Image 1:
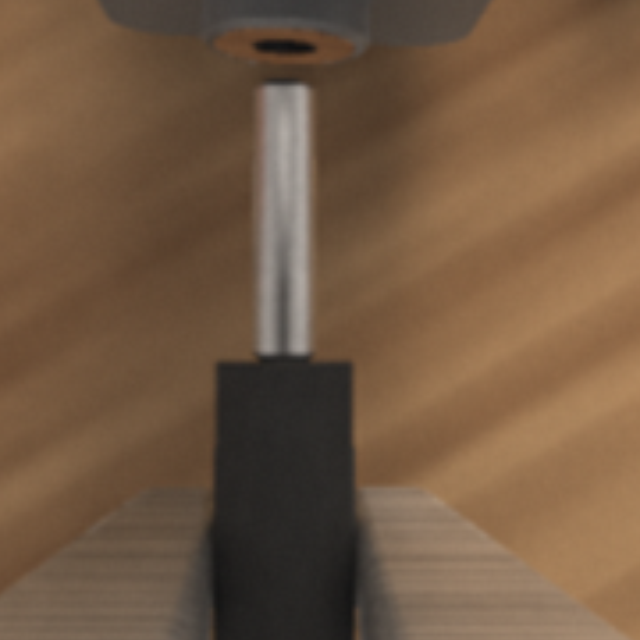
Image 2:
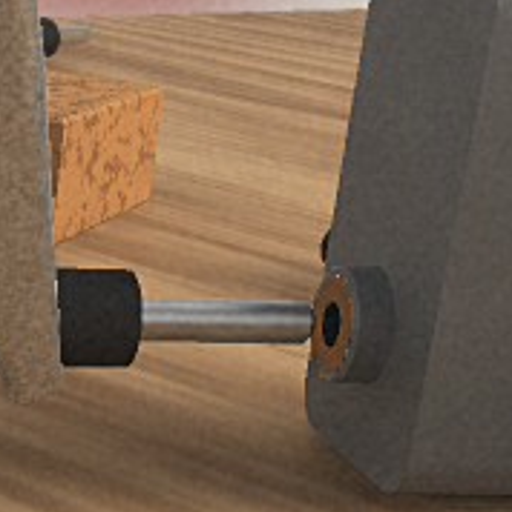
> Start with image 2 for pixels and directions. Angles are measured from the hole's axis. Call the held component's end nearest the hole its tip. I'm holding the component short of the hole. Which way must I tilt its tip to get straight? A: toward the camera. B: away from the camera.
A
